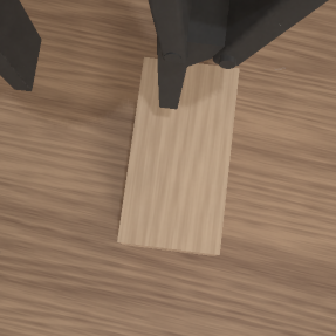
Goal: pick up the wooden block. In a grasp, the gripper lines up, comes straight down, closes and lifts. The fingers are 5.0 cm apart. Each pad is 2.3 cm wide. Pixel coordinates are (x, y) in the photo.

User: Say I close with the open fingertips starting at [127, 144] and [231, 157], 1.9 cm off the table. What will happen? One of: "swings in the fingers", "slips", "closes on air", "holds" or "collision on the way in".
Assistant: holds
